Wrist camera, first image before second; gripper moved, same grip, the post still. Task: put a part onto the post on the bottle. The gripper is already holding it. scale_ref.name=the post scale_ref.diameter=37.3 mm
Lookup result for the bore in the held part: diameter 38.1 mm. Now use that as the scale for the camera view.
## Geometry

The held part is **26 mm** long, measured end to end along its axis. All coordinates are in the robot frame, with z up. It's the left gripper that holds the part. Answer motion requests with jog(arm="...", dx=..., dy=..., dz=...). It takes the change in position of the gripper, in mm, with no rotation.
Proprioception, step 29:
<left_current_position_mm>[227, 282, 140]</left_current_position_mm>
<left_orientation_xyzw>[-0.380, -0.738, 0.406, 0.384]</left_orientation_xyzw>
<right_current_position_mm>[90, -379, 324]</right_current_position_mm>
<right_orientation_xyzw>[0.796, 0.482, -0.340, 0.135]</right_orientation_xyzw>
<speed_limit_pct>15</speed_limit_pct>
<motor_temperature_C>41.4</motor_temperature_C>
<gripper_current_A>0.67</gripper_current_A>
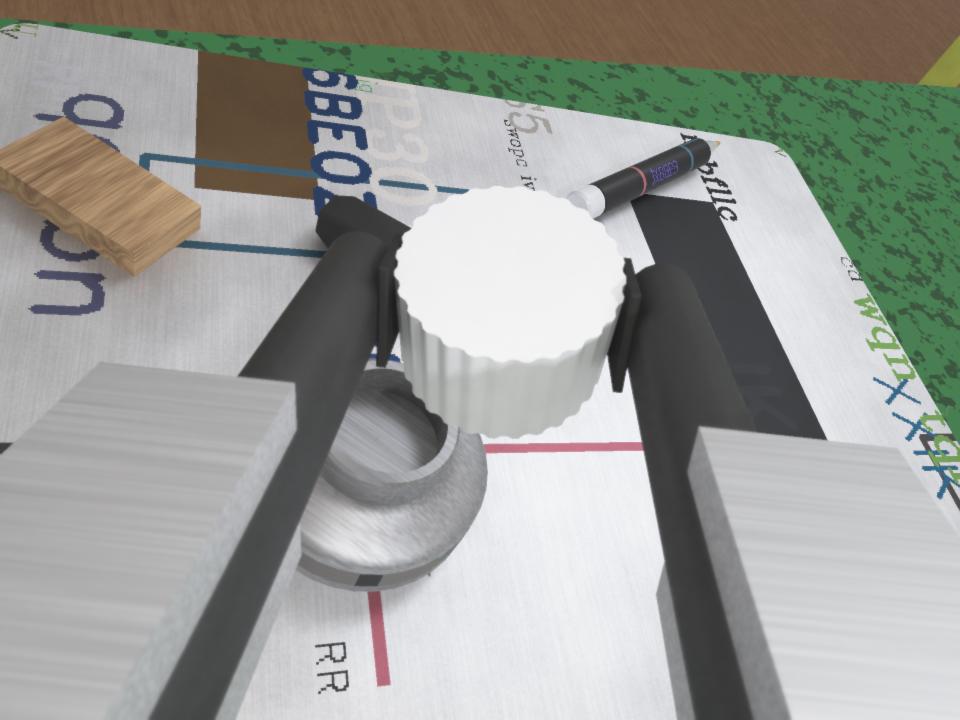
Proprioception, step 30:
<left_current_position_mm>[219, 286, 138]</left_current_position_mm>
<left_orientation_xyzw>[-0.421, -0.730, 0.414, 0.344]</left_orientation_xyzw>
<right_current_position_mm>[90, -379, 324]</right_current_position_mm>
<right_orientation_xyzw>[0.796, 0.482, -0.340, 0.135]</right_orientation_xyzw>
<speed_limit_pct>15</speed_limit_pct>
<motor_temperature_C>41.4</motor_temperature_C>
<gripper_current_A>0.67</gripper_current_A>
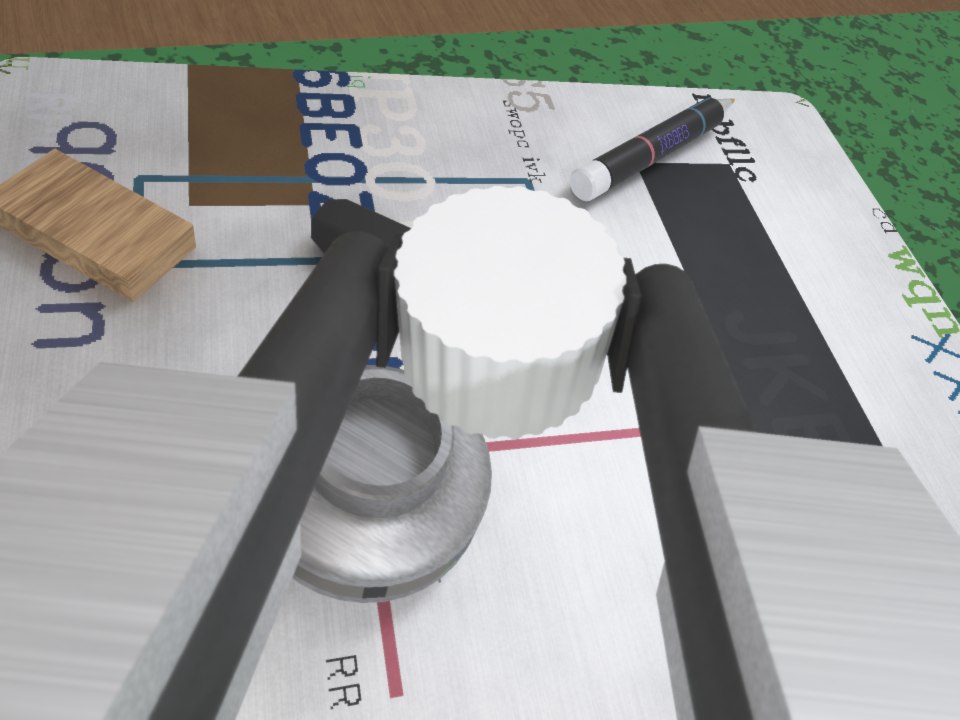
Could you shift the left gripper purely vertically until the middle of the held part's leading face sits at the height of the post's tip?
jog(arm="left", dx=0, dy=0, dz=-41)
